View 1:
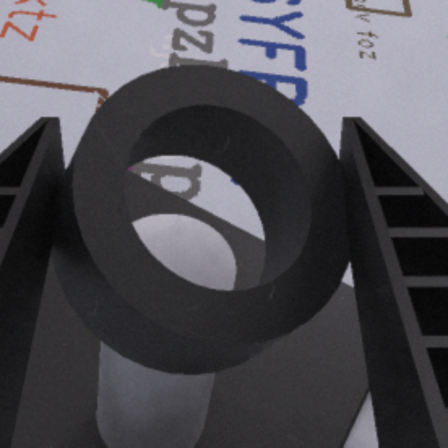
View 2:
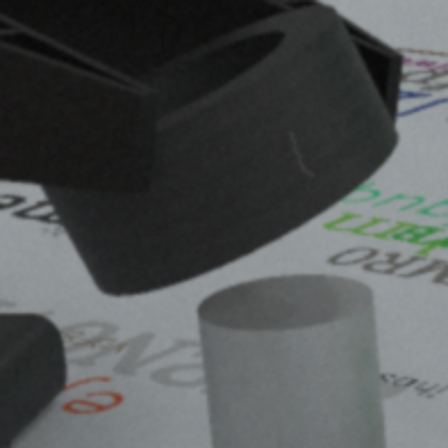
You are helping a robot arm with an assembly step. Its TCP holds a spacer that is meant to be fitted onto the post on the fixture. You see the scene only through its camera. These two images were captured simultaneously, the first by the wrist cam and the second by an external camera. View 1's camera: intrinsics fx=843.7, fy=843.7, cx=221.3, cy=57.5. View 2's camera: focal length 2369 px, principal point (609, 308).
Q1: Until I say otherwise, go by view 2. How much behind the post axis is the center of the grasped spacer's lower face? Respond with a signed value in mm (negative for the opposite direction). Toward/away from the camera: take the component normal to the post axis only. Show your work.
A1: View 2: bottom at (249, 209), post at (285, 301)
View 1: bottom at (183, 236), post at (171, 264)
Let g be the gap along the axis, d the offset away from view 2's camera, and s the offset to the right in view 2
s ≈ -3.9 mm
In view 2 it looks 13.6 mm out along the axis: 0.95 g + 0.31 d = 13.6
In view 1 it looks 5.2 mm out along the axis: 0.61 g - 0.56 d + 0.56 s = 5.2
Solving: g = 13.7 mm, d = 1.8 mm
Answer: 1.8
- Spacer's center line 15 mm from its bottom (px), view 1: (210, 204)
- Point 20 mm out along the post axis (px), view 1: (180, 194)
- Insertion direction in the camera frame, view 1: [-0.12, 0.78, 0.62]
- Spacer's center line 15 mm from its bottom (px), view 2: (200, 117)
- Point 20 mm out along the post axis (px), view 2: (272, 167)
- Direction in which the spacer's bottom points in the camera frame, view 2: [0.41, 0.85, 0.32]
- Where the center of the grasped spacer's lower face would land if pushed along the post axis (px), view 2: (258, 300)
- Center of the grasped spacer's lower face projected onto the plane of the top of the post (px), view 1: (176, 282)
